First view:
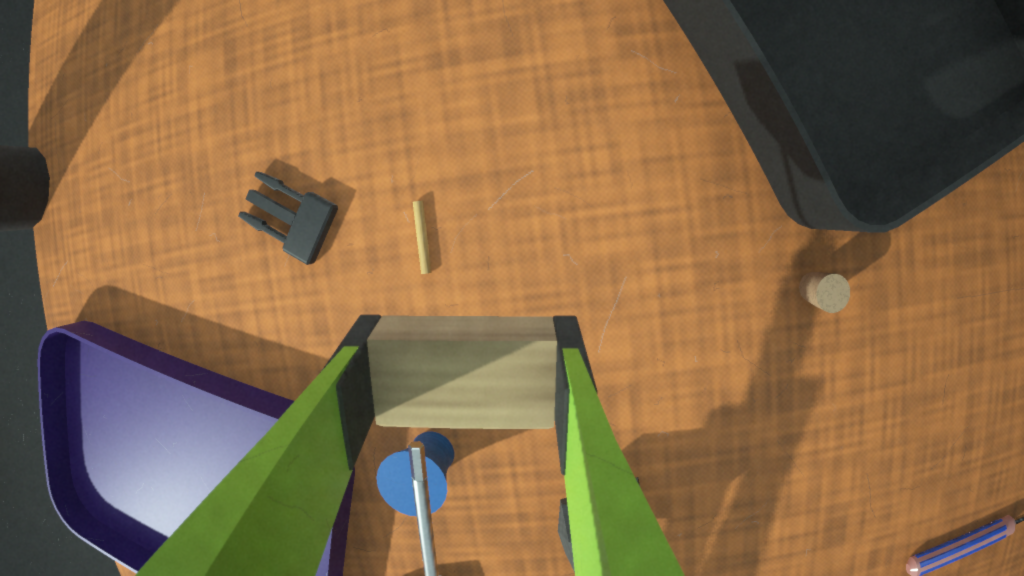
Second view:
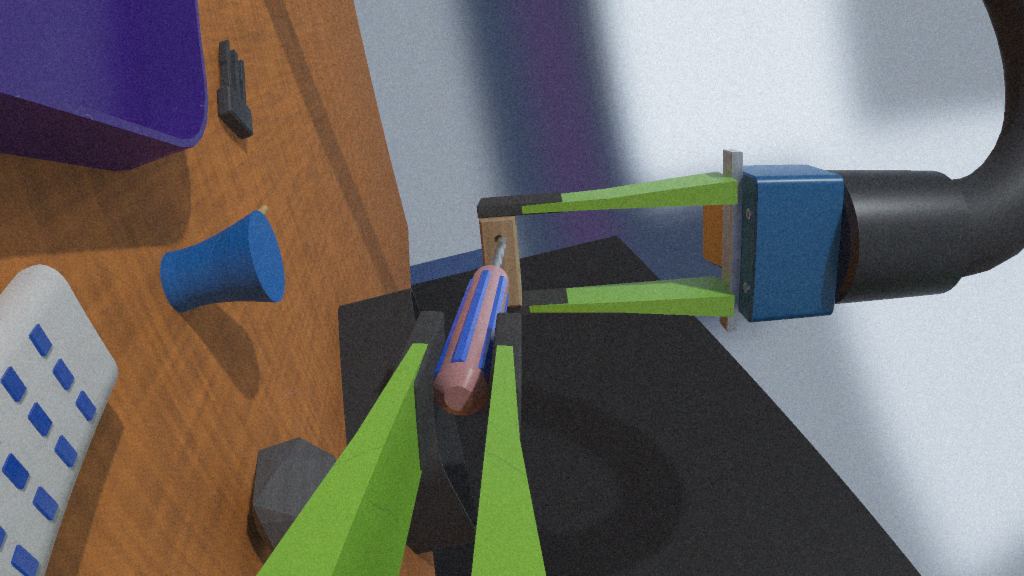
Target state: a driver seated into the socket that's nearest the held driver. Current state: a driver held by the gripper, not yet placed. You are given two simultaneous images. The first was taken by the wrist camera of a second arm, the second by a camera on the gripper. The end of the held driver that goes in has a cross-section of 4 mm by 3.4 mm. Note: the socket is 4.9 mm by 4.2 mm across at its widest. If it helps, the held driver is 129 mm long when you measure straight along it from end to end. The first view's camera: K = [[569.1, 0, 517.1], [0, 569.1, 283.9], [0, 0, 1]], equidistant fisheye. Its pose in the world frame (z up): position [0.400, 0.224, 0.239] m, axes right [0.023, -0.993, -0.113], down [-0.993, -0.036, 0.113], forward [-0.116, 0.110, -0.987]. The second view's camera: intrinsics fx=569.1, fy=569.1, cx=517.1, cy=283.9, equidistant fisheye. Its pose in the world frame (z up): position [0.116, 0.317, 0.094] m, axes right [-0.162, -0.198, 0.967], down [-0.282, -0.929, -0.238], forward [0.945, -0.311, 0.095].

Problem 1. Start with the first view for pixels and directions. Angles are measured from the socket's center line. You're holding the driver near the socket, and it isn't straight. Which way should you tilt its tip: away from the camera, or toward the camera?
away

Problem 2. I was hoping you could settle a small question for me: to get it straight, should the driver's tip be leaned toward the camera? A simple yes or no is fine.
No

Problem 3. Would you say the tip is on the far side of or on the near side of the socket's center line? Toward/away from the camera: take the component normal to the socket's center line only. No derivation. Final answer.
near side

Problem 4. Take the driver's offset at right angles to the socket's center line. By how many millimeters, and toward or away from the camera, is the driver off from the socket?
1 mm toward the camera.
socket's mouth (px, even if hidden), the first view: [421, 414]
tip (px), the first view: [415, 444]
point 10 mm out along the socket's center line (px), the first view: [423, 448]
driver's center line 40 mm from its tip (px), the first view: [429, 557]
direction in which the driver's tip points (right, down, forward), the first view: [0.00, -0.95, -0.32]
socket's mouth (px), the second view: [499, 240]
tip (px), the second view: [502, 240]
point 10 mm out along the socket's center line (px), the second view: [498, 245]
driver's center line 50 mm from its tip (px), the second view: [492, 278]
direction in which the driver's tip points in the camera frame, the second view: [0.05, -0.32, 0.95]
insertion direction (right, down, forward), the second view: [0.01, -0.32, 0.95]
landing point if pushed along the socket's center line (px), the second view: [503, 236]
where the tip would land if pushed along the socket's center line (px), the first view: [413, 417]
